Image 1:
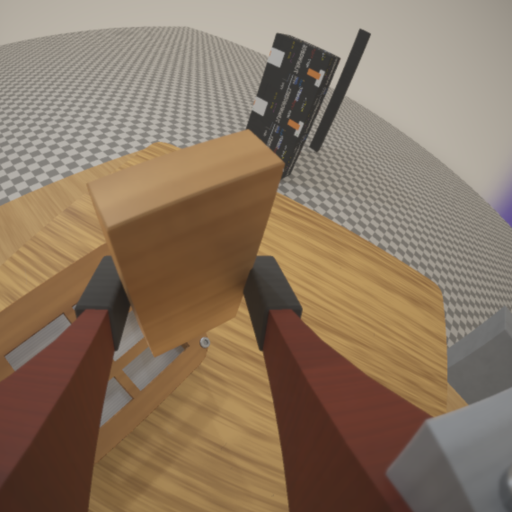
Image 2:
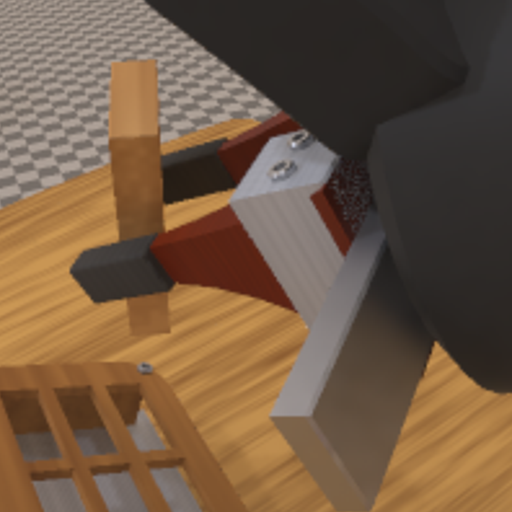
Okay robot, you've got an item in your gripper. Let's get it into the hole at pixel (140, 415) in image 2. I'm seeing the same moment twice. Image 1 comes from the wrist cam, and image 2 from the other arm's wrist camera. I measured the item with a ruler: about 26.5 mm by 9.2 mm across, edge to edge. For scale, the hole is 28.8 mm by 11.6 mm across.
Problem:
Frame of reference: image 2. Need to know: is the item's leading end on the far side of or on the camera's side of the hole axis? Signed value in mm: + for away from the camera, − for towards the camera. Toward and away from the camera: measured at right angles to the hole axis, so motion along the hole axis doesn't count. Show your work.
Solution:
Image 2: tip at [149, 293], hole at [140, 415]
Image 1: tip at [188, 324], hole at [157, 357]
Let g be the gap along the axis, d the offset away from image 2's camera, and s the offset to the right in image 2
s ≈ -6.0 mm
In image 2 it looks 29.4 mm out along the axis: 0.81 g + 0.59 d + 0.01 s = 29.4
In image 1 it looks 11.7 mm out along the axis: 0.35 g + 0.93 d - 0.11 s = 11.7
Solving: g = 38.2 mm, d = -2.5 mm
Answer: -2.5
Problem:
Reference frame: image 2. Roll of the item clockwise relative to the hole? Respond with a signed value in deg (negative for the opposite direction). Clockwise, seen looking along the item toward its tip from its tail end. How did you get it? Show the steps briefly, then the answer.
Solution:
Across its tip, its midline runs from [130, 294] to [168, 292]
Matched to the hole, that would run from [131, 299] to [167, 288]
So it's rolled about 18° clockwise
Answer: 18
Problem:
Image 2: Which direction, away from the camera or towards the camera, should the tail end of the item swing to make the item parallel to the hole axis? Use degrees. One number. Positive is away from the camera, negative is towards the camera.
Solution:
22
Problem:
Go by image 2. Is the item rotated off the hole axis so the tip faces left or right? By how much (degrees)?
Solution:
right, 13°
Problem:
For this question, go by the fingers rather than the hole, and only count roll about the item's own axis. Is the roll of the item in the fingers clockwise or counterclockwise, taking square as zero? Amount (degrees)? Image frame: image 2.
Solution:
counterclockwise, 28°
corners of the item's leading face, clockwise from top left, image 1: [141, 330], [219, 292], [235, 317], [154, 358]
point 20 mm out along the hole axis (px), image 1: [177, 351]
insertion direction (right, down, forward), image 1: [-0.42, 0.38, 0.82]
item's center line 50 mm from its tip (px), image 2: [136, 131]
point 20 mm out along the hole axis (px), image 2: [157, 355]
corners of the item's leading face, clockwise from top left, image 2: [130, 256], [166, 254], [170, 334], [131, 336]
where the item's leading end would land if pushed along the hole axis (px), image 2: [117, 415]
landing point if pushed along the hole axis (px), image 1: [148, 344]
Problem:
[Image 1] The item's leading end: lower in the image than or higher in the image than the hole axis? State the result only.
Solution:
higher
